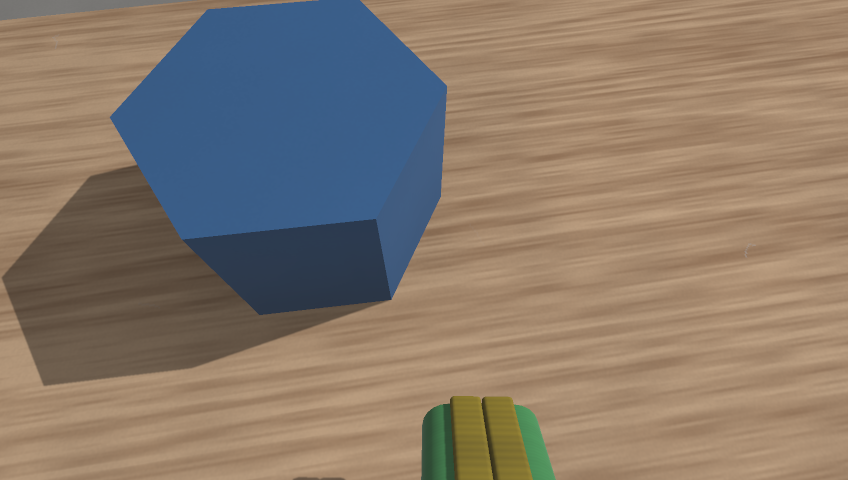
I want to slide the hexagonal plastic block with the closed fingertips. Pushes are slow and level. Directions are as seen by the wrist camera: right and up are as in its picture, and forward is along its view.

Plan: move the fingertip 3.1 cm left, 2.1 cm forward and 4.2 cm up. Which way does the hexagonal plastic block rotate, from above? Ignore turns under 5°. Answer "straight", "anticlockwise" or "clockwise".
straight

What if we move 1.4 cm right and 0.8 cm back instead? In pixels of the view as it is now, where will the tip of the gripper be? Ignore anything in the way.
[563, 472]

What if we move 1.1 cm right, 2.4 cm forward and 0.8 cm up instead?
[512, 371]
